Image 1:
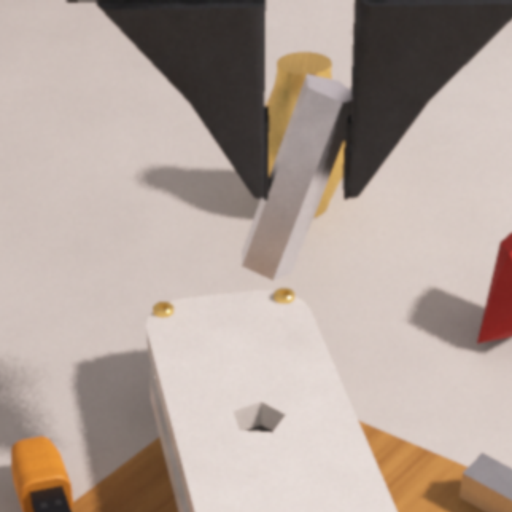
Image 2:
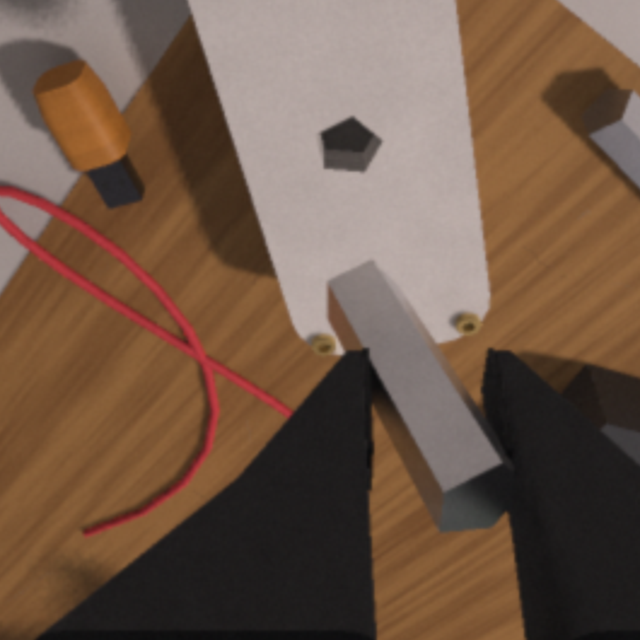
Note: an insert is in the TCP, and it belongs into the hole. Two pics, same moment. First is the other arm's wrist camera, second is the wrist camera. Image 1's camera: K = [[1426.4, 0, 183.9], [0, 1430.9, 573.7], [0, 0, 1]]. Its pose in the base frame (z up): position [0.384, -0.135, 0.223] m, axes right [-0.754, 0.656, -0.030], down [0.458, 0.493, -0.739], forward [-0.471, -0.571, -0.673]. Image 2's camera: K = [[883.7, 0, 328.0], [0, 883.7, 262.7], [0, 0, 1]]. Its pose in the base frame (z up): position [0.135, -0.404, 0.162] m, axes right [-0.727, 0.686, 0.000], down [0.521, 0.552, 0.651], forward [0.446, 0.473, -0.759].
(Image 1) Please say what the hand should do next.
Tilt the insert's rear end 19 deg left and 4 deg to the near side, pivoting on its tip. Twist it 12 deg counterclockwise, as seen from its rear end. Move the insert 1.0 mm left. Then push it straight in.
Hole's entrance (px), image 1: (258, 417)
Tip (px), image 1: (264, 265)
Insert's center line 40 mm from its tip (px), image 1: (330, 92)
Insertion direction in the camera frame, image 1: [0.03, 0.74, 0.67]
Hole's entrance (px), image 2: (348, 146)
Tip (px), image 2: (359, 293)
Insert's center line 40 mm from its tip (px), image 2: (478, 495)
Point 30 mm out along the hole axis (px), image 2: (351, 249)
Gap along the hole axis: 40.7 mm
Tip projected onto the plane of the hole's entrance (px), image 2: (353, 145)
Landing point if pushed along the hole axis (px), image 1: (262, 417)
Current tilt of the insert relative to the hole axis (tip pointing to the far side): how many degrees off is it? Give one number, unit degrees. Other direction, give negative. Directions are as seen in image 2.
+3
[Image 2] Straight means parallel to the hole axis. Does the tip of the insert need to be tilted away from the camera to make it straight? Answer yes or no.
no
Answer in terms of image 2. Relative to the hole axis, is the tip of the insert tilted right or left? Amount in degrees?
Left, 19 deg
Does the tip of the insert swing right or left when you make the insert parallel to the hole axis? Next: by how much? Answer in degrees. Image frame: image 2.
Right, 19 deg
